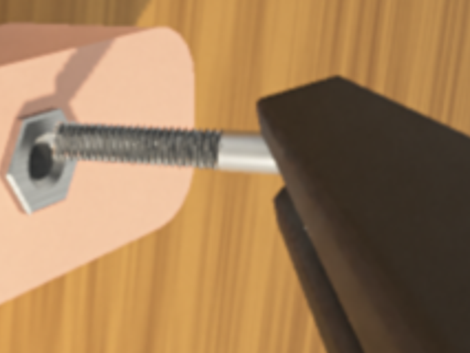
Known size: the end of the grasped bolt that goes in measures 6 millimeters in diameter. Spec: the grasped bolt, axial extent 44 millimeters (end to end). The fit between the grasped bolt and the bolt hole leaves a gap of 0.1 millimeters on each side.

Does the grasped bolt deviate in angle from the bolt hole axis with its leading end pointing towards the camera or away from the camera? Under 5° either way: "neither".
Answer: towards
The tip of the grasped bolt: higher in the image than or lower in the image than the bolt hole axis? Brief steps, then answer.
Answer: Leading end at [58, 140], bolt hole at [47, 162]
Gap along the axis ≈ 2.4 mm
Pushed straight in, it lands at [46, 138]
Its miss has a component of 23.4 px up in the image
Scale that way ≈ 6.56 px/mm
Offset = 23.4 / 6.56 = 3.6 mm
Answer: higher
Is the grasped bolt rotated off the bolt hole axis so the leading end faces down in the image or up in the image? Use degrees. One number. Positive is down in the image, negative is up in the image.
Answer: 6
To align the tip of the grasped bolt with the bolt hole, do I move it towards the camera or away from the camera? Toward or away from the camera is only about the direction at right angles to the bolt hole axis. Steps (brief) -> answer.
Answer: Leading end at [58, 140], bolt hole at [47, 162]
Gap along the axis ≈ 2.4 mm
Pushed straight in, it lands at [46, 138]
Its miss has a component of 5.1 px towards the camera
Scale that way ≈ 4.29 px/mm
Offset = 5.1 / 4.29 = 1.2 mm
Answer: away
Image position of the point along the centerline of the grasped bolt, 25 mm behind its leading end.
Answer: [234, 150]
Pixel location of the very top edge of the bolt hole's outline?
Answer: [50, 142]
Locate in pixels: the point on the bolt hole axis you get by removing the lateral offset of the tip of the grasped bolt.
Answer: [59, 164]
